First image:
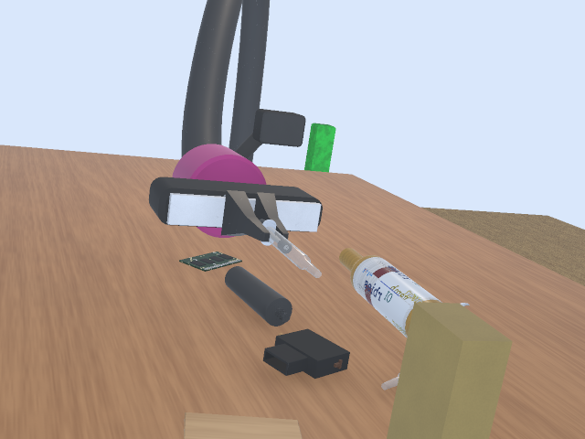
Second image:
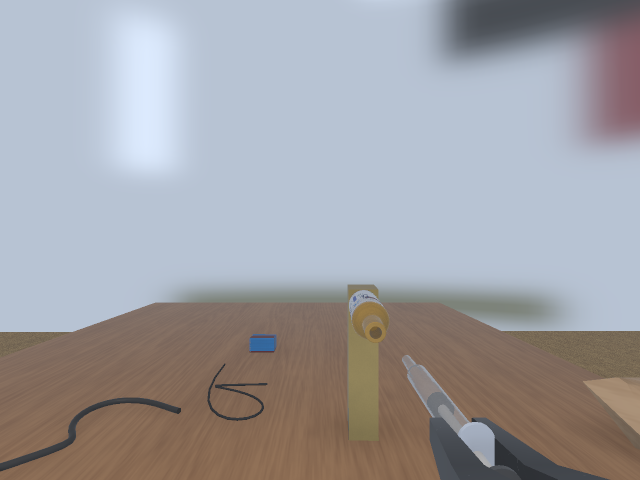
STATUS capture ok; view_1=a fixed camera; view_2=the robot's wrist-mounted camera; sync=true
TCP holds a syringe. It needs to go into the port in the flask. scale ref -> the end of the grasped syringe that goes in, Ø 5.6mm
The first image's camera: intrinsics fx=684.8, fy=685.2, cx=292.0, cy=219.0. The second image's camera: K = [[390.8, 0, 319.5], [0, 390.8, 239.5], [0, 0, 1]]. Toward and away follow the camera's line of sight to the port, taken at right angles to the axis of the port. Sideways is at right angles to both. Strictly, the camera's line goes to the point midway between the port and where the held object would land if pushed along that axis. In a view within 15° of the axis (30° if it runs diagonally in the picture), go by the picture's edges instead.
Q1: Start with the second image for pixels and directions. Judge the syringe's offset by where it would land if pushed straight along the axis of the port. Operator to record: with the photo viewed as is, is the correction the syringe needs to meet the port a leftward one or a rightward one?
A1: Leftward
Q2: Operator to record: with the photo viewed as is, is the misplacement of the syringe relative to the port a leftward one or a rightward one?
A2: Rightward
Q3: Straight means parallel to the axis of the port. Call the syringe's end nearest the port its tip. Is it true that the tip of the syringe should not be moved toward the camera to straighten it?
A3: Yes
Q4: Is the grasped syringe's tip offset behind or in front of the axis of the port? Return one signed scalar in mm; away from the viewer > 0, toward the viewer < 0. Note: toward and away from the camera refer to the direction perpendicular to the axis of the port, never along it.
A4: 18.5
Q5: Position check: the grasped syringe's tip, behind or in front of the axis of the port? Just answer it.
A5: behind
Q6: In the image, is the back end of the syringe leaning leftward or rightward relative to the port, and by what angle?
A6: Rightward, 2.0°
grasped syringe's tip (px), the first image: (318, 274)
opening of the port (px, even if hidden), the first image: (347, 256)
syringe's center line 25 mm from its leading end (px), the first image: (302, 261)
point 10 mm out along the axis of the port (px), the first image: (341, 251)
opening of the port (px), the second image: (375, 332)
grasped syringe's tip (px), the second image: (406, 359)
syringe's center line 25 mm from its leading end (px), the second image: (418, 376)
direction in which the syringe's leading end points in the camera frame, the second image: [0.00, 0.00, 1.00]
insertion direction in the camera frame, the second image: [0.05, 0.01, 1.00]
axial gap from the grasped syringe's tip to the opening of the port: 3.1 mm
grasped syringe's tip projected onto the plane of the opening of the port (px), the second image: (405, 357)
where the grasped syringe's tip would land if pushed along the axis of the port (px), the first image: (319, 276)
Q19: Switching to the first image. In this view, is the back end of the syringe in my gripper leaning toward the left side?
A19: Yes
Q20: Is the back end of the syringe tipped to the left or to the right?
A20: left
